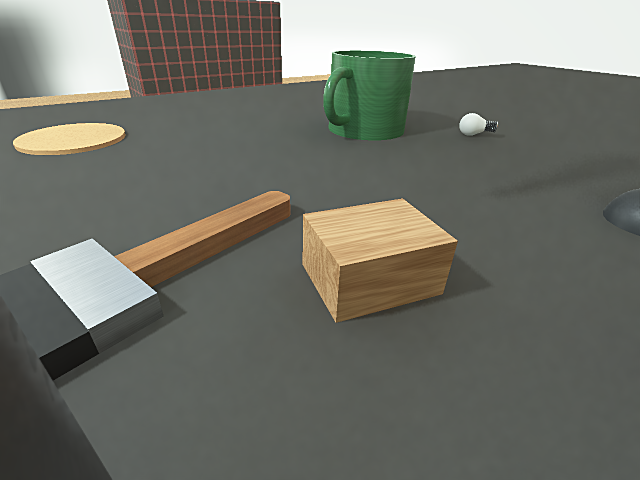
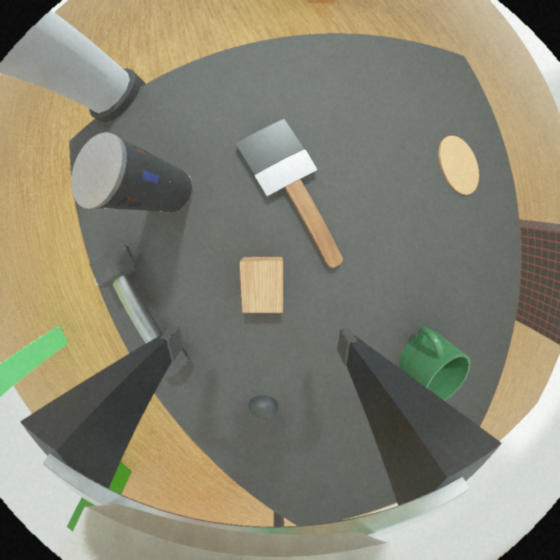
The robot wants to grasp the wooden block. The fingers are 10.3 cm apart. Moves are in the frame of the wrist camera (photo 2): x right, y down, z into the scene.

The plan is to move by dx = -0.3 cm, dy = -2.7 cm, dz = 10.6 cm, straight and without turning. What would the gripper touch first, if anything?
Nothing
